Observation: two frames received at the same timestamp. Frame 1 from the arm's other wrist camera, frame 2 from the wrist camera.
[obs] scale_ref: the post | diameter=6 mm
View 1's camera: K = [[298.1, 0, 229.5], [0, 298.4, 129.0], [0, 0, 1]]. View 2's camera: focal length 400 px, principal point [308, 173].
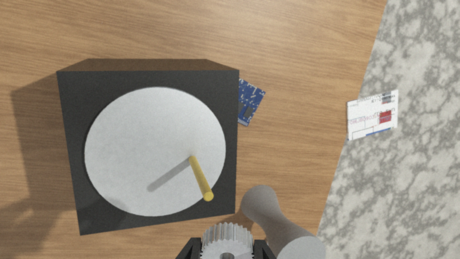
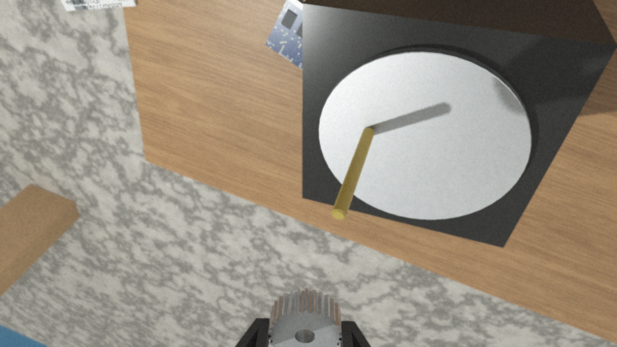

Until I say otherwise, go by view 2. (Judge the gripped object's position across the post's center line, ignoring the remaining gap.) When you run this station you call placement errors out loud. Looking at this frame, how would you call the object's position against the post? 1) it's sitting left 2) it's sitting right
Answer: 2

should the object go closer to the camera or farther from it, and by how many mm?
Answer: closer to the camera, 2 mm

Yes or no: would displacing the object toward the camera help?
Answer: Yes

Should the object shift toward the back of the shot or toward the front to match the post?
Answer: Toward the front

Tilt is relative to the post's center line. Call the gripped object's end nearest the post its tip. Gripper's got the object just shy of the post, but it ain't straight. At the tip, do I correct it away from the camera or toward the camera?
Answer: Toward

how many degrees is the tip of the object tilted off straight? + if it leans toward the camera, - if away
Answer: -16°

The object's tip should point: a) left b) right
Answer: b
